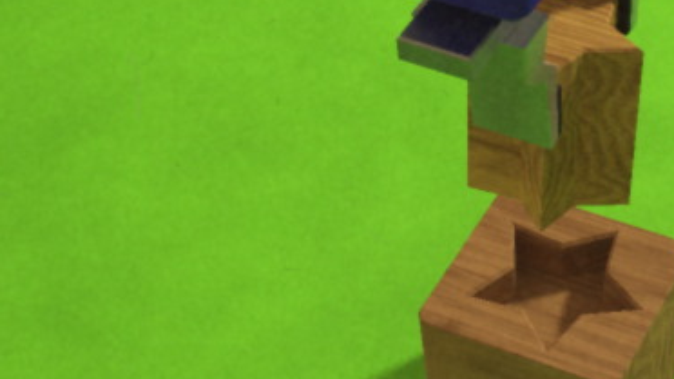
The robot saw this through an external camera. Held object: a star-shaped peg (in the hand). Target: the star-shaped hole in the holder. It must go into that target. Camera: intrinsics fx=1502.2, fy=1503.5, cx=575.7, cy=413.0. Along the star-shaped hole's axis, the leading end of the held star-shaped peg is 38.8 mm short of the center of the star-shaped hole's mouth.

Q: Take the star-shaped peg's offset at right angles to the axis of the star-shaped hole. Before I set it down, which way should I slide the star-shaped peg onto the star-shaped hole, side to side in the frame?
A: Right
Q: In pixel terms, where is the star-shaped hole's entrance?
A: [556, 280]
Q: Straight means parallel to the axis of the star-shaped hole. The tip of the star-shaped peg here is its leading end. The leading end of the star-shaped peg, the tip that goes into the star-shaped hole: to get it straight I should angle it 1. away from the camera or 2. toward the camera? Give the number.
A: 1
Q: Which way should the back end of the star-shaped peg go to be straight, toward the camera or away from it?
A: Toward the camera, by 6°.
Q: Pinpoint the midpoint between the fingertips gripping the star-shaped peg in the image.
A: [557, 72]
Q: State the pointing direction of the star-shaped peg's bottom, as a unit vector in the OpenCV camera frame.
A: [-0.05, 0.69, 0.72]
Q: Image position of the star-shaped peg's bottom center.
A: [551, 181]
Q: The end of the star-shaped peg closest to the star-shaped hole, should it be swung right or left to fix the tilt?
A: It should be swung right.
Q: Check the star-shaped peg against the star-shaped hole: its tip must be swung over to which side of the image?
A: Right
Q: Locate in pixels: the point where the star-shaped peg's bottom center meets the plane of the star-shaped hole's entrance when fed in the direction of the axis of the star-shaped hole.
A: [552, 284]
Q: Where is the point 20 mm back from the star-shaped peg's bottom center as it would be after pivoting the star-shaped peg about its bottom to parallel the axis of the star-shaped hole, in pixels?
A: [550, 122]
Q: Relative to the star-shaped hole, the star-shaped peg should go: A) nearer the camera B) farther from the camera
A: B
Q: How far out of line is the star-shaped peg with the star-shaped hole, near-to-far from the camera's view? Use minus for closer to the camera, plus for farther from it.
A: -1.3 mm
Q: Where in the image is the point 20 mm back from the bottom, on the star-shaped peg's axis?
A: [554, 116]
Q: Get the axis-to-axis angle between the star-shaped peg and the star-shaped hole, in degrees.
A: 7
